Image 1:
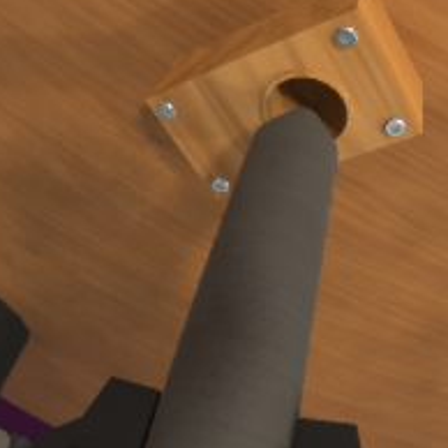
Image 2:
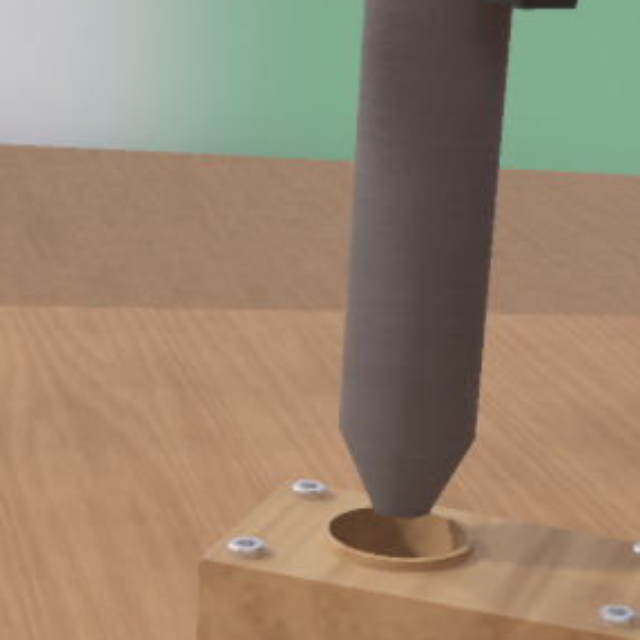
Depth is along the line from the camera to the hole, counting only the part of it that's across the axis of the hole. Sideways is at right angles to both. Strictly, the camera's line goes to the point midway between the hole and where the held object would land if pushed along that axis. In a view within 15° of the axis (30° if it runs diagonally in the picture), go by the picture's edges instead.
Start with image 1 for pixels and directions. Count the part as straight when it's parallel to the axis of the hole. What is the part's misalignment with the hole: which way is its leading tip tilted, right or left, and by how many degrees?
Left, 1.9 degrees
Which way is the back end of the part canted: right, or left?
It's canted right.
